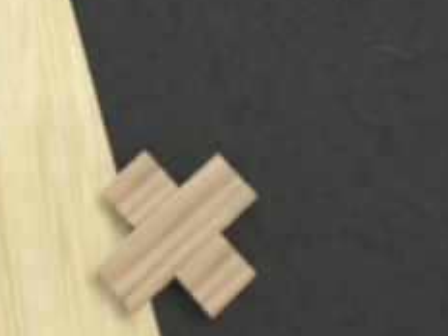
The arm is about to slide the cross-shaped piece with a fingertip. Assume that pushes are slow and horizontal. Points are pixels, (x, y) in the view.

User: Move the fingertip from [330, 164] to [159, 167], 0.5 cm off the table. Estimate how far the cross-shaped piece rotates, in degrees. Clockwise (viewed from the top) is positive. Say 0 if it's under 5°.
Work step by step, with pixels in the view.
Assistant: In the view, it goes mostly left.
The center of mass is at [177, 231].
The push's line passes above the center of mass.
Pushing left, above the center of mass, turns it counterclockwise.
Answer: -34
